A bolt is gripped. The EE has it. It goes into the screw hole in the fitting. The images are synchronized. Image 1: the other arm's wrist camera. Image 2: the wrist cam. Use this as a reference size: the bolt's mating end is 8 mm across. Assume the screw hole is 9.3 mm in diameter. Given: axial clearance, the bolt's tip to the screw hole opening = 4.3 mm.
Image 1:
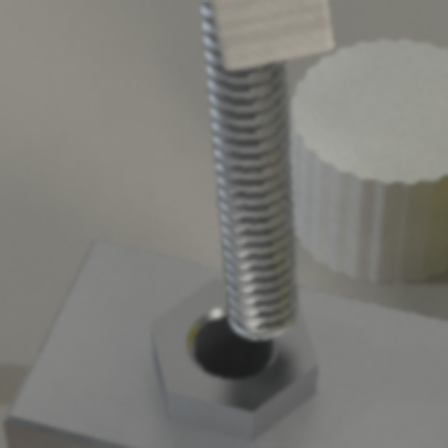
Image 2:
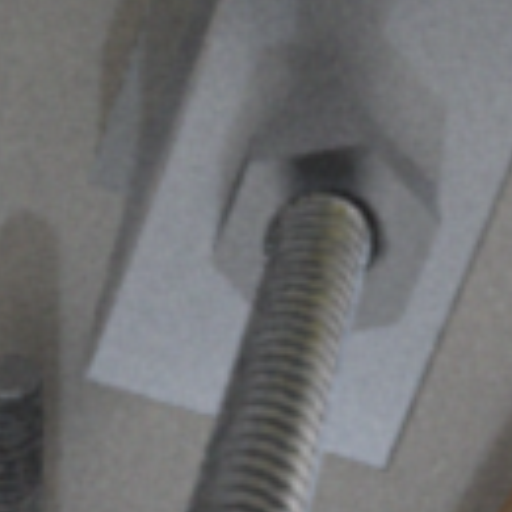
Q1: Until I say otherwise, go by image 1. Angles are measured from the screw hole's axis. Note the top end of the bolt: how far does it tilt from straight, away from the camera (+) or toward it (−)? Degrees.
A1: 7.0°
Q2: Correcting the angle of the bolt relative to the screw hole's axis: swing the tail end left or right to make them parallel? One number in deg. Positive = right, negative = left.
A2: 3.2
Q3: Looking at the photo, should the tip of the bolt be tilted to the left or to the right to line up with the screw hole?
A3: To the left.
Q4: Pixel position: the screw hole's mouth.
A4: [233, 342]
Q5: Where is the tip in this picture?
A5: [263, 317]
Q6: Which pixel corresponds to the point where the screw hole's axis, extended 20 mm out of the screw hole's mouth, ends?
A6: [231, 222]
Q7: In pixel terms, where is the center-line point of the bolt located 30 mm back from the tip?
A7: [248, 95]
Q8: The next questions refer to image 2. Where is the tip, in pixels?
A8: [323, 234]
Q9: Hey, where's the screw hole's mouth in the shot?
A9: [325, 244]
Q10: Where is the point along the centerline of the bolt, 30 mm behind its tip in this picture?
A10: [253, 492]
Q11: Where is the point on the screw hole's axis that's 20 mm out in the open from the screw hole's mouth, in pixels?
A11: [316, 388]
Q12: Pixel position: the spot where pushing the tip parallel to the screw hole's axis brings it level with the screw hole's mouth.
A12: [325, 207]
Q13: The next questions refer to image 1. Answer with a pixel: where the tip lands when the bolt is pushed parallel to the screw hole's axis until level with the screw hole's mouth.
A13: [263, 341]
